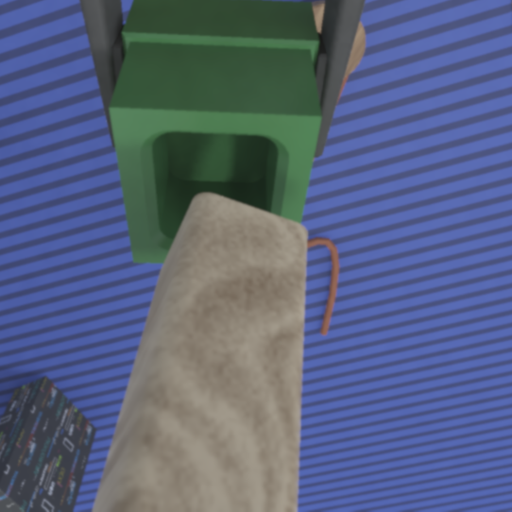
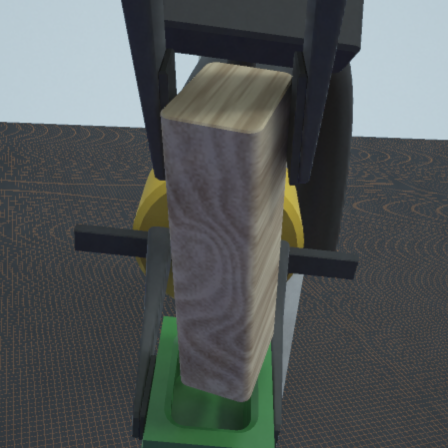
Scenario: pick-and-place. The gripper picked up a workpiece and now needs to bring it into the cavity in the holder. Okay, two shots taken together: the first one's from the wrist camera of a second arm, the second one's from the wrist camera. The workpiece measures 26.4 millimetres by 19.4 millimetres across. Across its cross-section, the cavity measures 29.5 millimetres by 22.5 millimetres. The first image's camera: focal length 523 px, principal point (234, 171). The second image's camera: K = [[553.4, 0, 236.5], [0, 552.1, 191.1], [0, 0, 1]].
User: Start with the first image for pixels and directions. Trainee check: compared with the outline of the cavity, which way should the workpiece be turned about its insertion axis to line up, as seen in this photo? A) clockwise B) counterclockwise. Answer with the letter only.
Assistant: B
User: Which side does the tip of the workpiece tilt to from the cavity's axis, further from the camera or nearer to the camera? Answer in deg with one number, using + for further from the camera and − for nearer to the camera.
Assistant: 0.2
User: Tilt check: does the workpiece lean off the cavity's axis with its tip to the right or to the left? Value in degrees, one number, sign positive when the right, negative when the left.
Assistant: 6.4
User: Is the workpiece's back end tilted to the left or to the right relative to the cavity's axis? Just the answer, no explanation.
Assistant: left
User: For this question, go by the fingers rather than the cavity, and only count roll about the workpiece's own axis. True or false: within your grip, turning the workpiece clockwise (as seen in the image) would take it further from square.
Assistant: True
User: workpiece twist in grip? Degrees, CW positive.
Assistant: +17.6°
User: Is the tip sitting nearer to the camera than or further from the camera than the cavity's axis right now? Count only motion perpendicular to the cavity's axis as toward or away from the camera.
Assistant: further
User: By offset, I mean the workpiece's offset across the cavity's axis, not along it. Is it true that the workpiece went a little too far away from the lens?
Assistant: Yes
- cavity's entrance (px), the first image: (214, 200)
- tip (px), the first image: (228, 253)
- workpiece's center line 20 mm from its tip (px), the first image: (210, 361)
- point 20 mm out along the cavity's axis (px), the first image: (208, 290)
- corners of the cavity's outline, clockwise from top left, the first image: (148, 137), (281, 143), (267, 250), (159, 246)
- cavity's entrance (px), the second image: (213, 377)
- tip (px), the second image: (229, 354)
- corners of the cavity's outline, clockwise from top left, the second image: (180, 332), (252, 339), (252, 428), (168, 420)
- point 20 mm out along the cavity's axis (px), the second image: (221, 332)
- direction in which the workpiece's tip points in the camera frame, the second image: [-0.01, 0.81, 0.59]
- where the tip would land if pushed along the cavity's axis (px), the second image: (224, 380)
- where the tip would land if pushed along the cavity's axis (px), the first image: (230, 203)
